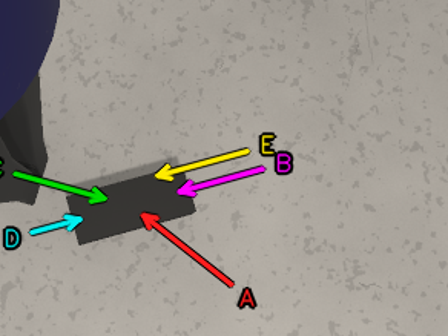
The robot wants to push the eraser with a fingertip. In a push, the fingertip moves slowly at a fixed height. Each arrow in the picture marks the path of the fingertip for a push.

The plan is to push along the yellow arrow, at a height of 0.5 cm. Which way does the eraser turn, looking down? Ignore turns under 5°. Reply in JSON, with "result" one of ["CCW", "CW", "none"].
{"result": "CCW"}

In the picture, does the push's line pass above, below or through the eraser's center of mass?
Above it

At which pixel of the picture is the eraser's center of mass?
(130, 205)

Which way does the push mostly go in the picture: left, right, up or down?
left
